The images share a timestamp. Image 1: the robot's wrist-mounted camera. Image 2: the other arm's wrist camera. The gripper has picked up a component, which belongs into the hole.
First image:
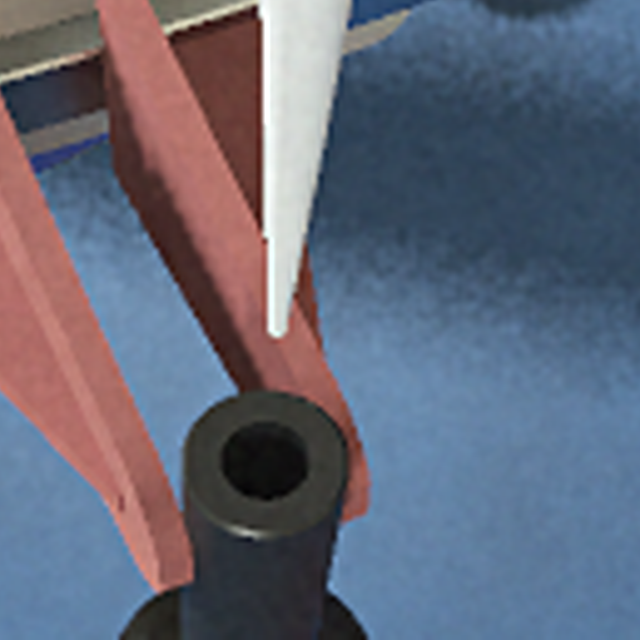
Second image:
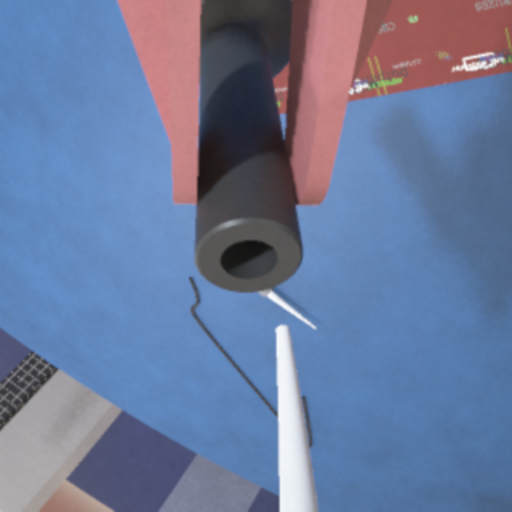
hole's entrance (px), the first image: (265, 460)
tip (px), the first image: (277, 329)
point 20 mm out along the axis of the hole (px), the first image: (275, 348)
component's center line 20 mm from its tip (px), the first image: (290, 187)
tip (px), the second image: (282, 329)
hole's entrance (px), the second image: (249, 260)
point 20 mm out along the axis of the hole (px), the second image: (257, 409)
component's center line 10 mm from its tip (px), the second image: (291, 419)
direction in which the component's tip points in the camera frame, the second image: [0.02, -0.56, 0.83]
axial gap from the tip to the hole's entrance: 13.3 mm
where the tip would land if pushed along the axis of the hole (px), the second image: (272, 234)
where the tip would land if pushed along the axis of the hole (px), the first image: (270, 404)
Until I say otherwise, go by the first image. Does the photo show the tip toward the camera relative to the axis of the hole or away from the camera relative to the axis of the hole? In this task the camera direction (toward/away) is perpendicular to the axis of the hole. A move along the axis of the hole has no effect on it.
away
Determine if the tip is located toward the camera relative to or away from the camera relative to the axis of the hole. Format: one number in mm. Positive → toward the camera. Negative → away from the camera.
-5.0
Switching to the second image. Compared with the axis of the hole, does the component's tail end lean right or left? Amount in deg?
0.2° right
